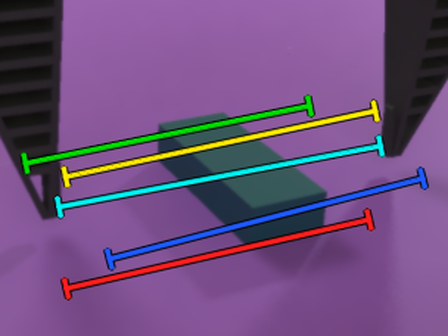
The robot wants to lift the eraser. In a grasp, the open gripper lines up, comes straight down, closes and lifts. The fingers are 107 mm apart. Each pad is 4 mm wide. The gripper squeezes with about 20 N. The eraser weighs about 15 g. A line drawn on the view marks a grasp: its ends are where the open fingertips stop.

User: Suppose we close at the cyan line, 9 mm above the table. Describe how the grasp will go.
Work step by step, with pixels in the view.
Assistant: Open fingertips: (59, 207) and (380, 145)
Way in: clear.
The fingers overlap it by 4 mm from their tips.
Width at the pads: 23 mm
Once gripped, the pads press on it head-on.
Weight: about 15 g
Center of mass: (235, 174), 3 mm horizontally from the middle of where it's gripped
The pads can hold that.
Answer: It's held firmly, and lifts cleanly.
